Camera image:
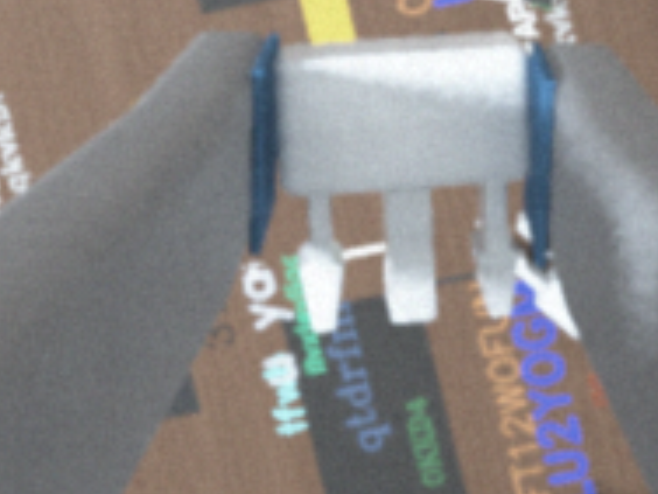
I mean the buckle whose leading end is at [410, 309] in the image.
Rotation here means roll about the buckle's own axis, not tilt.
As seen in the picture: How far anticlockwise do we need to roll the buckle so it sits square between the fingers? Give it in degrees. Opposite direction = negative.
-6
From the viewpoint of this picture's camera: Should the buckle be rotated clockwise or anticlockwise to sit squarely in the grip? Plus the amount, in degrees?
clockwise, 6°
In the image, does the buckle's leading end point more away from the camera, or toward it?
away
